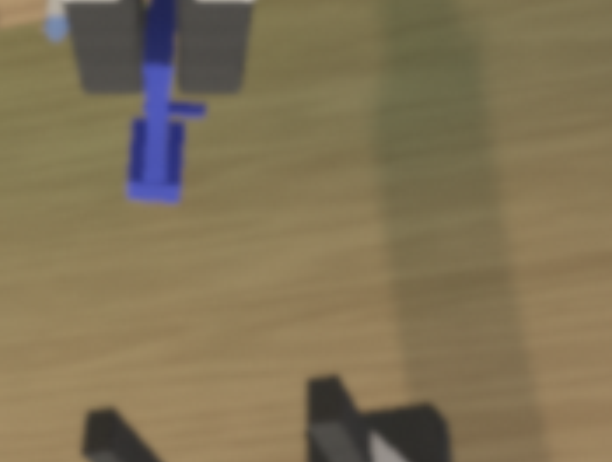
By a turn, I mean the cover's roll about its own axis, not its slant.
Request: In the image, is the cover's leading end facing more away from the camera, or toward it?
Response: Away

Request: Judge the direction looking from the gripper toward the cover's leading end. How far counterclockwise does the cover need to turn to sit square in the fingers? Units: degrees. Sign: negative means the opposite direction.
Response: 4
